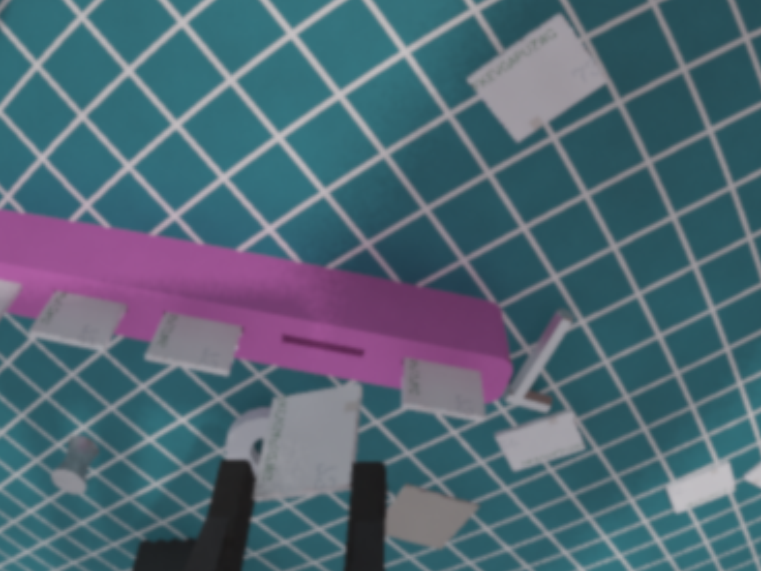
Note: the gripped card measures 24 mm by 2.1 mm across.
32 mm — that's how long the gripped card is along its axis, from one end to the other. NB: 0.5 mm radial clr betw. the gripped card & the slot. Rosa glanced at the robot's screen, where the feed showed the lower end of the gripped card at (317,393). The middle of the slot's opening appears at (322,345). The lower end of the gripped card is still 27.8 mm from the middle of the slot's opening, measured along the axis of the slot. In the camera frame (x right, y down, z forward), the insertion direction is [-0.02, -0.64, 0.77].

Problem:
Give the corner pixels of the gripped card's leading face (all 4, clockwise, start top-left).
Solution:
(273,398), (359,382), (362,388), (276,403)
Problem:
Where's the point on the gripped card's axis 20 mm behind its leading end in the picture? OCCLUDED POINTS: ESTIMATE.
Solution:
(307,453)
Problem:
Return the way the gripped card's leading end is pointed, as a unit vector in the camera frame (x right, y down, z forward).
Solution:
[0.00, -0.67, 0.74]
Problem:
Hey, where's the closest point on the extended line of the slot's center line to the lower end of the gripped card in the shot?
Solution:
(312,411)
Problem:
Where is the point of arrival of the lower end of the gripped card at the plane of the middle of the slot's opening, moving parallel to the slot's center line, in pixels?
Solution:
(327,327)
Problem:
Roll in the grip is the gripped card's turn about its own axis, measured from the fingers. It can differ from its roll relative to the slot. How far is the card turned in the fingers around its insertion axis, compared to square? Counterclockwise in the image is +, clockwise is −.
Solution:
14°
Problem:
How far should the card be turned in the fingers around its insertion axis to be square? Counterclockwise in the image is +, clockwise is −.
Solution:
-14°
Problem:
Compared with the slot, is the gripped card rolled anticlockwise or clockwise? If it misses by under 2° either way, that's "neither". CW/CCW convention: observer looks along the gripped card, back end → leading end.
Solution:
anticlockwise
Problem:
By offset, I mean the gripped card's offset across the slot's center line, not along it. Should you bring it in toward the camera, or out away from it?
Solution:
Out away from it
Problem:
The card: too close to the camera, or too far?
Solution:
Too close
